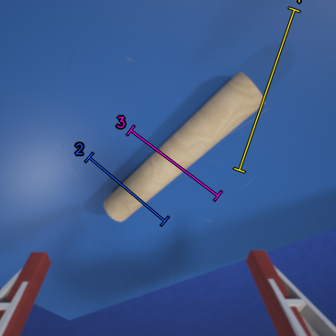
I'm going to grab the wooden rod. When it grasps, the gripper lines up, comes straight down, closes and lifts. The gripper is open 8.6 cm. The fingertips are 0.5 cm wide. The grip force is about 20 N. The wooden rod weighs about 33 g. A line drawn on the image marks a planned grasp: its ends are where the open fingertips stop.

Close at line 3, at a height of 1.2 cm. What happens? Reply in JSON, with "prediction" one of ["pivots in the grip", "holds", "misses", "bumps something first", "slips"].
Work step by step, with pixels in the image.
Open fingertips: (130, 130) and (217, 195)
Way in: clear.
The fingers overlap it by 1.1 cm from their tips.
Width at the pads: 2.3 cm
Once gripped, the pads press on it about 5° from head-on.
Weight: about 33 g
Center of mass: (170, 160), 0.0 cm horizontally from the middle of where it's gripped
The pads can hold that.
Answer: {"prediction": "holds"}
